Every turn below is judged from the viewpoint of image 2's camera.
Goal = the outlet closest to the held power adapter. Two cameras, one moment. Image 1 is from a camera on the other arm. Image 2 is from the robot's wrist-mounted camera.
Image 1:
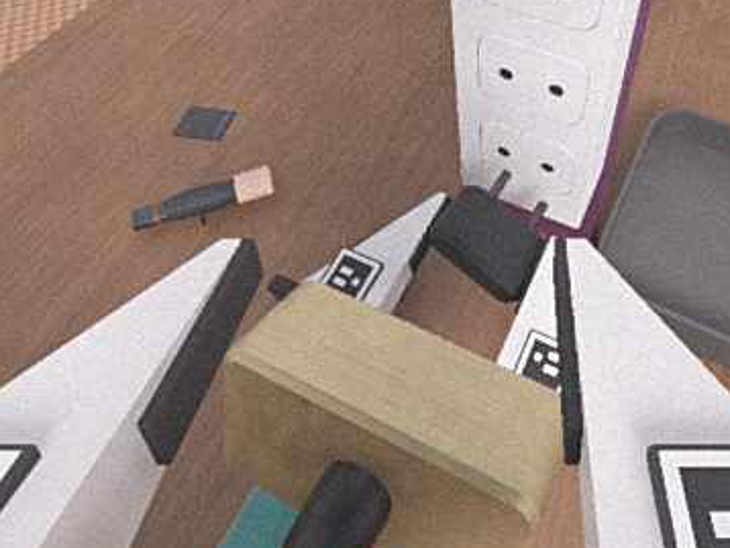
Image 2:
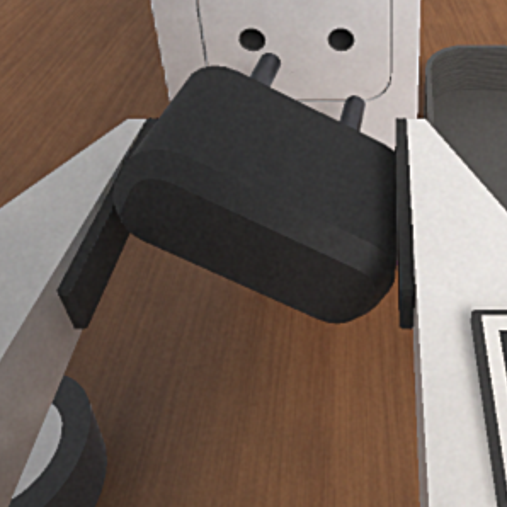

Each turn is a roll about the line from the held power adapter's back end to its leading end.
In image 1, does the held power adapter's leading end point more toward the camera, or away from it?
away
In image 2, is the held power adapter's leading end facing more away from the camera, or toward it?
away
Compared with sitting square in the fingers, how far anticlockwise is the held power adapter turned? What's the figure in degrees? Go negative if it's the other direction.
-28
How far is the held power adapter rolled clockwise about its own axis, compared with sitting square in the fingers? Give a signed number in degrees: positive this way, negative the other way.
+28
